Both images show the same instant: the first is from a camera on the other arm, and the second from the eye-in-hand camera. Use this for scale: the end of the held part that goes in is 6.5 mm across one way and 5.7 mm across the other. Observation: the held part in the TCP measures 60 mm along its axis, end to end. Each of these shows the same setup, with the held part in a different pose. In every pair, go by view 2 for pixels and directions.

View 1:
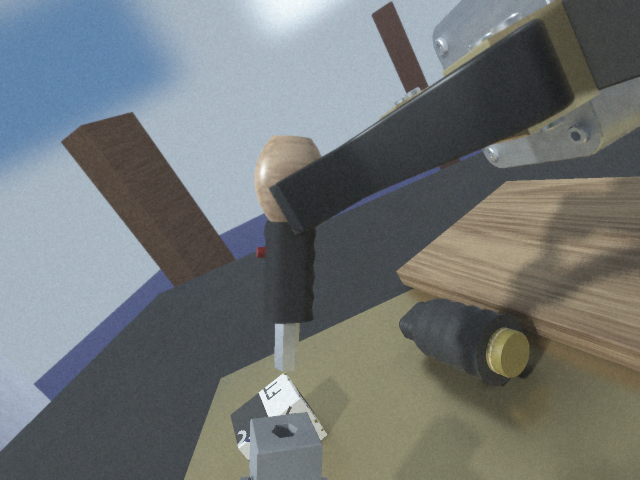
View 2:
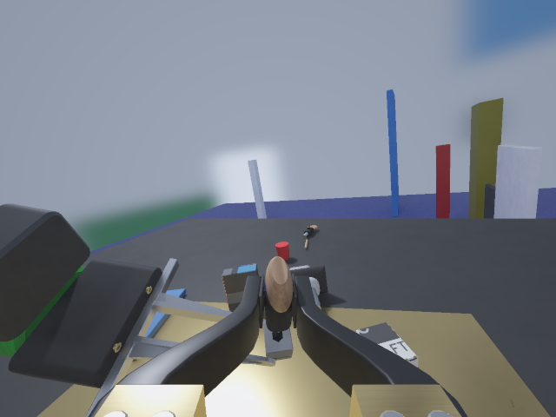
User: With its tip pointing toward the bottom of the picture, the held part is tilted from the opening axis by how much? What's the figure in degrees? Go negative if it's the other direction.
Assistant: 0

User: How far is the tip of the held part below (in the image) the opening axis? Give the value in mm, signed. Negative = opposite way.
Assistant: 0
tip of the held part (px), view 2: (277,326)
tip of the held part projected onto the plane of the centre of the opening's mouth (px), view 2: (277,335)

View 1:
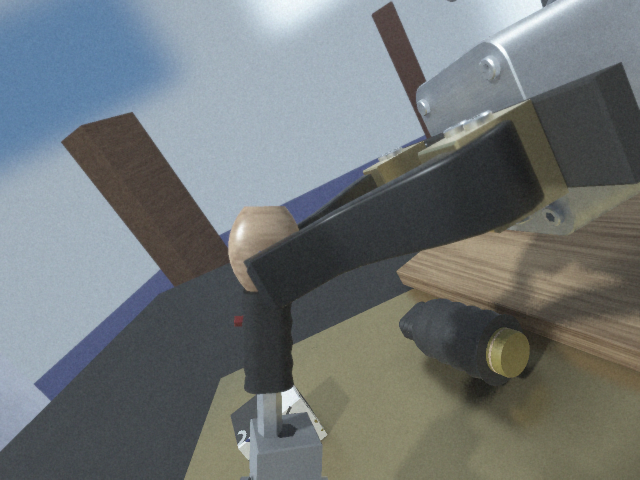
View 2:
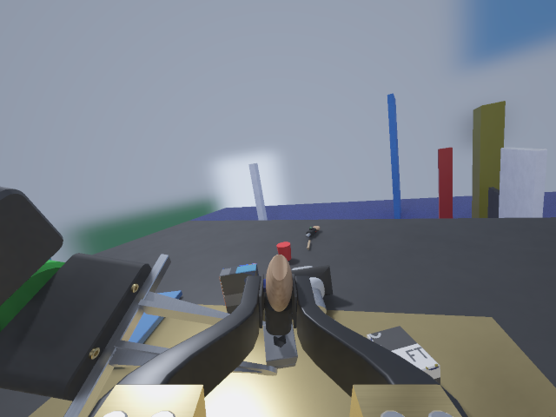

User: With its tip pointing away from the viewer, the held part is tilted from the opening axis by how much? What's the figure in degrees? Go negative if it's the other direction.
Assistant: -2

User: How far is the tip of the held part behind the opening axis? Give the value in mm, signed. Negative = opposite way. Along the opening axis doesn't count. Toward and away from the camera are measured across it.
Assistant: 4
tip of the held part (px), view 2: (278,331)
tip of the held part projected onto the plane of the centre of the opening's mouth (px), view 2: (278,331)

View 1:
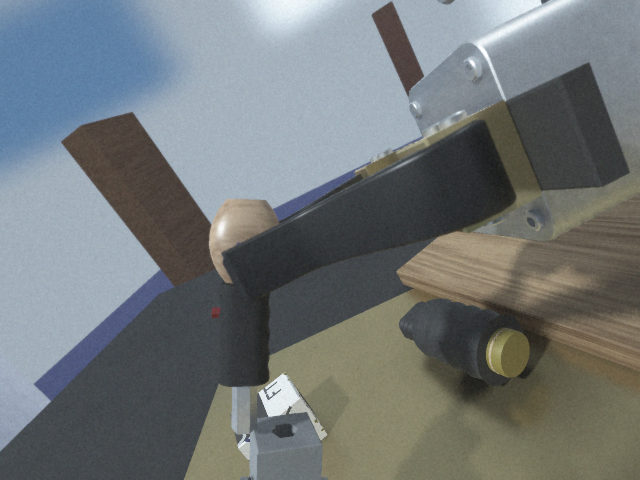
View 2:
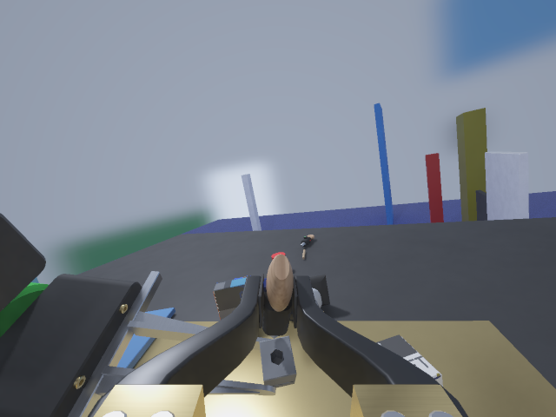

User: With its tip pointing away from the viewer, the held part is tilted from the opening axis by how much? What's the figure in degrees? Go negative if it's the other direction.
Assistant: 0

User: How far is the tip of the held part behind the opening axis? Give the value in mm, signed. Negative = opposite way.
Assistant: 11
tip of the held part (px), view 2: (274,332)
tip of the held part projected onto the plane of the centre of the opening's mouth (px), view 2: (274,333)

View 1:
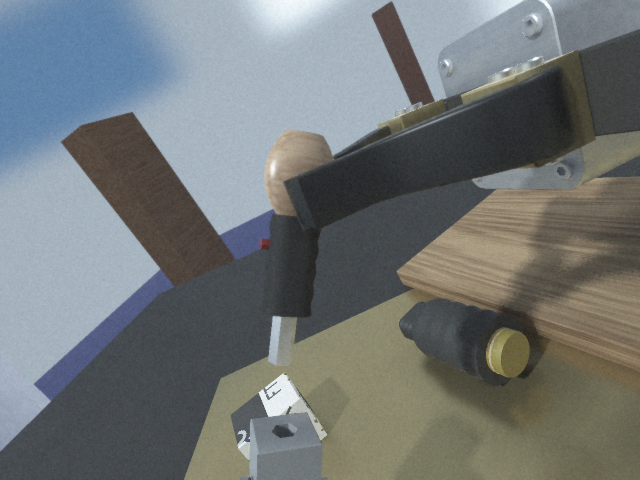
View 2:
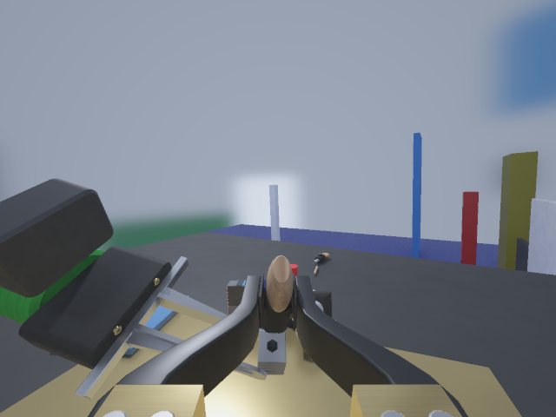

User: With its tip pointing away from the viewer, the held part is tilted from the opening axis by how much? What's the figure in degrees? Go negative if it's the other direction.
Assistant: 5

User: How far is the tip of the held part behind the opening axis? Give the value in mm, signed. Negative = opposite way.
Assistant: 2
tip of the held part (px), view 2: (273,328)
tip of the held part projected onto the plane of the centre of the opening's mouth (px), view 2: (272,342)

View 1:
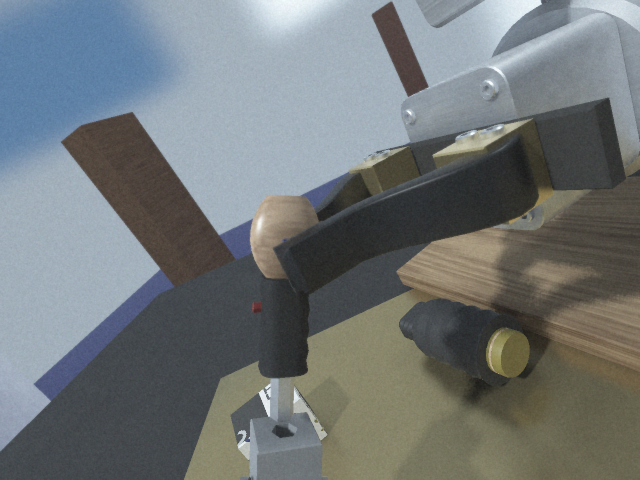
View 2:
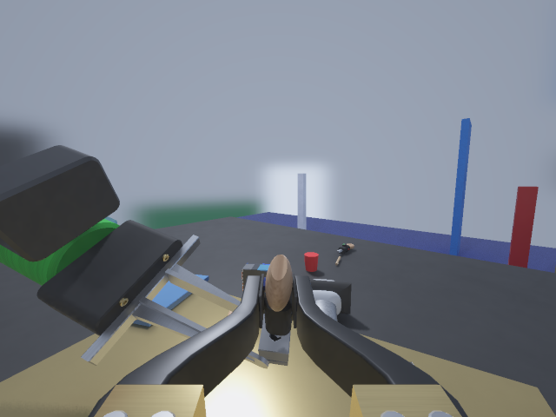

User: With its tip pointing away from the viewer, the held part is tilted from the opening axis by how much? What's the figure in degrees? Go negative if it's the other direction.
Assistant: 0

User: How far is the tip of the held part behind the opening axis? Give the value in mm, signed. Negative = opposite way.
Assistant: 0
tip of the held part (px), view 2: (278,331)
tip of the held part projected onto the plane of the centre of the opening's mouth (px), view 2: (278,333)
